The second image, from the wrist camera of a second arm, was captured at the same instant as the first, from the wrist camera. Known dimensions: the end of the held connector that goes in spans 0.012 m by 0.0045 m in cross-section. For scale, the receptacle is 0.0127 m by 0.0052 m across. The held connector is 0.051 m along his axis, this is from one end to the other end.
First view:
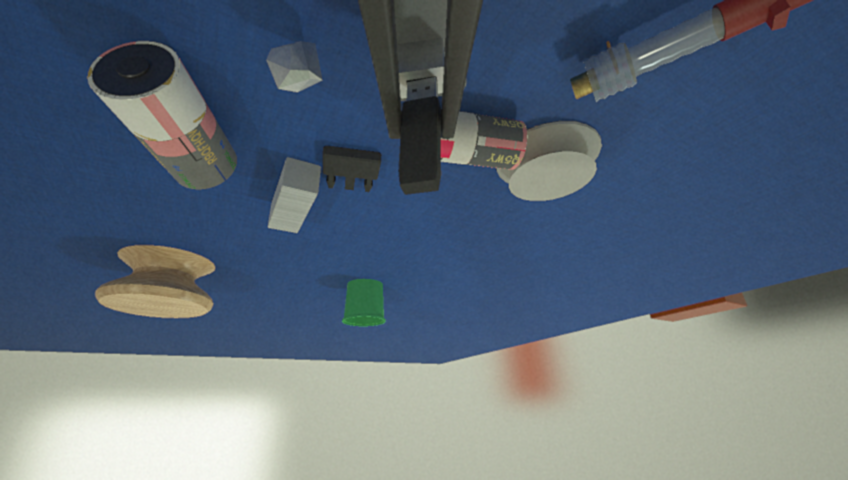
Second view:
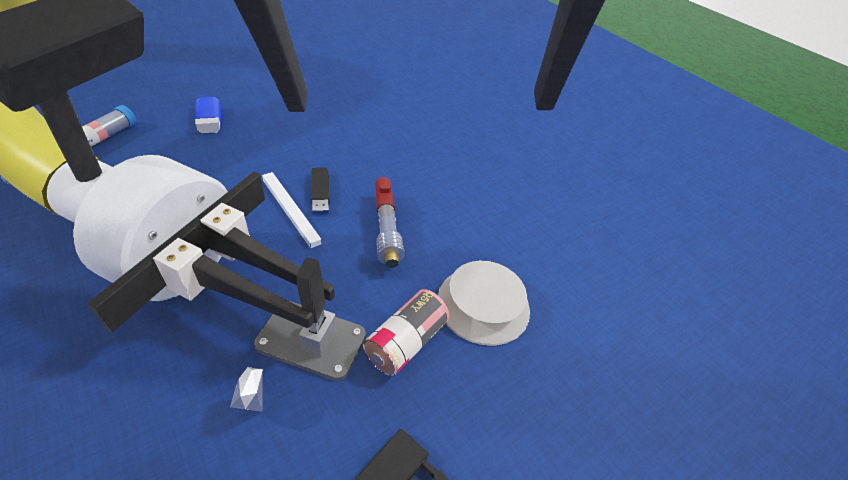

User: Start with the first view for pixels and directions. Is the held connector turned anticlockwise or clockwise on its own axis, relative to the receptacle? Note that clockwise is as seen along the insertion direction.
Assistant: Anticlockwise
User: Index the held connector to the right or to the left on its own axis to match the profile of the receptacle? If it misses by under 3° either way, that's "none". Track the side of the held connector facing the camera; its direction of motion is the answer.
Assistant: Right
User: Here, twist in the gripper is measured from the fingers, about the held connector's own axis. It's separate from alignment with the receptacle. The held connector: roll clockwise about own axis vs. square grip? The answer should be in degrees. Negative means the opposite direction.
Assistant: -13.9
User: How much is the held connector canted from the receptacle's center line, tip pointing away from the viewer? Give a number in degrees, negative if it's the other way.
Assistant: 1.0
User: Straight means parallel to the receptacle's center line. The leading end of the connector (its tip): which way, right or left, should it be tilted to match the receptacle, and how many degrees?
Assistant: Left, 3.2°
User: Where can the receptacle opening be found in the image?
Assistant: (422, 83)
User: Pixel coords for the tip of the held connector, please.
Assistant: (422, 83)
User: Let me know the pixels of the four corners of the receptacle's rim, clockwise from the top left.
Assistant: (405, 80), (436, 75), (438, 86), (407, 90)
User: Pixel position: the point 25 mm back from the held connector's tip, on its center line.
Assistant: (421, 130)
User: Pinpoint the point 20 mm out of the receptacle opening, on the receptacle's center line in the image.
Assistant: (423, 120)
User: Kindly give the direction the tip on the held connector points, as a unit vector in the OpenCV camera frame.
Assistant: [0.02, -0.90, 0.44]
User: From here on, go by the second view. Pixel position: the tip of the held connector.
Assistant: (317, 323)
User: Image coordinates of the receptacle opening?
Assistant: (317, 324)
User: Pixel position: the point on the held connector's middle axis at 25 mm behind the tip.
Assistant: (312, 298)
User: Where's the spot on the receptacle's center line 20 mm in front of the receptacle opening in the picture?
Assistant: (315, 303)
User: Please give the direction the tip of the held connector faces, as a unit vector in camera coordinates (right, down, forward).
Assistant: [-0.07, 0.66, 0.74]
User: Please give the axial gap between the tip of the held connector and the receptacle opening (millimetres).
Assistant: 0.5
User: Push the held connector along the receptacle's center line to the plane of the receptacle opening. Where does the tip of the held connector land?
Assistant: (317, 323)
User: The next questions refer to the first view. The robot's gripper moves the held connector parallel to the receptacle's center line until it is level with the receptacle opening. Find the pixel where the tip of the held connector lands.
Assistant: (422, 82)
